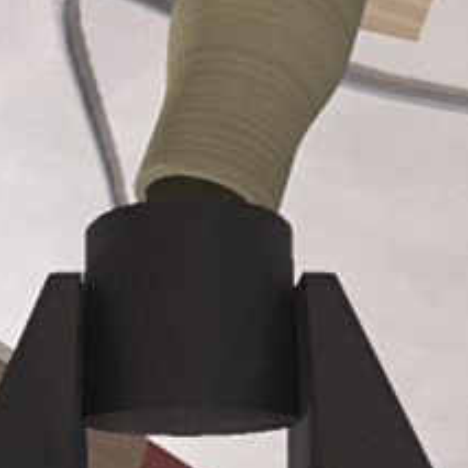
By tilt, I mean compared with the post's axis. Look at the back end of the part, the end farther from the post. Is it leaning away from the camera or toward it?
Away
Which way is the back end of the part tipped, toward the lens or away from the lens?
Away from the lens
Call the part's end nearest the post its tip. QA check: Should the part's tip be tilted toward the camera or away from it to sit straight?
The tip should be tilted 7° away from the camera.
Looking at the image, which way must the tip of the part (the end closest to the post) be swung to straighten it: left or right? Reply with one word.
right
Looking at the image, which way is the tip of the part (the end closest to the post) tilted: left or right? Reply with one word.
left
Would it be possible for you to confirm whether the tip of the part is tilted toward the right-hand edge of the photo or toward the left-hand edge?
It is tilted toward the left-hand edge.
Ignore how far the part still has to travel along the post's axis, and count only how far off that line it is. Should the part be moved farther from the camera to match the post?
Yes
